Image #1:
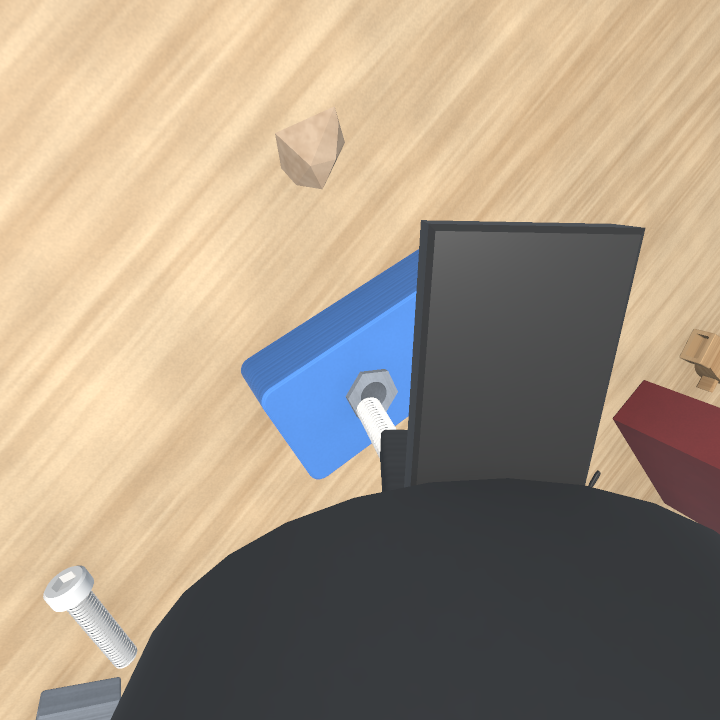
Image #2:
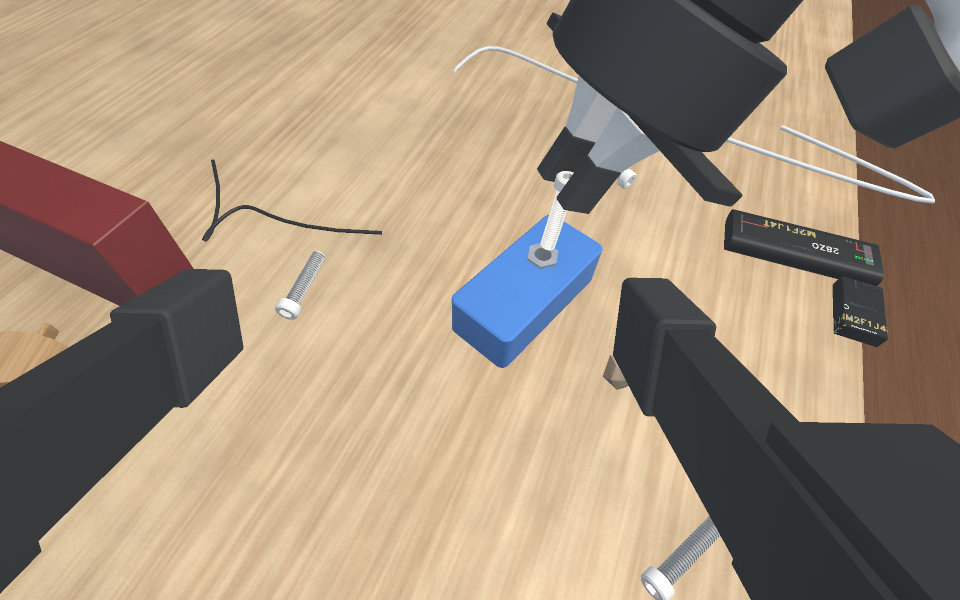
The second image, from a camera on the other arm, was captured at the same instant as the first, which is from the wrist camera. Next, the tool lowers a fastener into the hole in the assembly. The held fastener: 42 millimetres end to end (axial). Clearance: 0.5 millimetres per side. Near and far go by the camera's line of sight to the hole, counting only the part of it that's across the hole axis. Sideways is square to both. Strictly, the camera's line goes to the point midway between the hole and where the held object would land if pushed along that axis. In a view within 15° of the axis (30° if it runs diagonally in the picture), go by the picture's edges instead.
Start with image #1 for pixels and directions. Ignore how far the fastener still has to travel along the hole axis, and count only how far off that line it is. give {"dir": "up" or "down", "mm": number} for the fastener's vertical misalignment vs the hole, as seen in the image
{"dir": "down", "mm": 4.0}
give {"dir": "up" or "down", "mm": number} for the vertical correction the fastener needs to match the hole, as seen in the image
{"dir": "up", "mm": 4.0}
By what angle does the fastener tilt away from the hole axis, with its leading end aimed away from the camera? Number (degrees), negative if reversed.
+2
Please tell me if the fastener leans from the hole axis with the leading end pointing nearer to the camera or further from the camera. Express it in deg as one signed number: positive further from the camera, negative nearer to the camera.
+2
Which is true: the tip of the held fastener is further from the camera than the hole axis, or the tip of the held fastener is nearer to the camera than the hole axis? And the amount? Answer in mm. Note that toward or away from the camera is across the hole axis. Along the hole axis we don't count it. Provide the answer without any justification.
Nearer, 0.6 mm
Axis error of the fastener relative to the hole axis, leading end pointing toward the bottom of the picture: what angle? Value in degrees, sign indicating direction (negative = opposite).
-11
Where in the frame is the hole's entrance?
(373, 395)
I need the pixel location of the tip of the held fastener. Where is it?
(368, 407)
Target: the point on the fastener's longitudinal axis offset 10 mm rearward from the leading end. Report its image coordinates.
(378, 426)
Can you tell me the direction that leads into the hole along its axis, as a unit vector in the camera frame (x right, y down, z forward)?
[-0.44, -0.32, 0.84]
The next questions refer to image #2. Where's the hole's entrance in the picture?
(543, 254)
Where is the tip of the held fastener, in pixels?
(547, 246)
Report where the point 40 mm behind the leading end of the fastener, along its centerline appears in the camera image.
(568, 180)
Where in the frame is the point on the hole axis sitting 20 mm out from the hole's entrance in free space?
(548, 227)
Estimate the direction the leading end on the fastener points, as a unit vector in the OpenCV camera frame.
[-0.16, 0.70, 0.70]
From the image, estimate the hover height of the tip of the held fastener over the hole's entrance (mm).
2.7 mm
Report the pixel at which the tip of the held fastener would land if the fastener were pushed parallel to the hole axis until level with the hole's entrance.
(546, 249)
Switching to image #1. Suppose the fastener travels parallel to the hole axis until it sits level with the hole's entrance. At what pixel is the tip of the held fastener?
(364, 404)
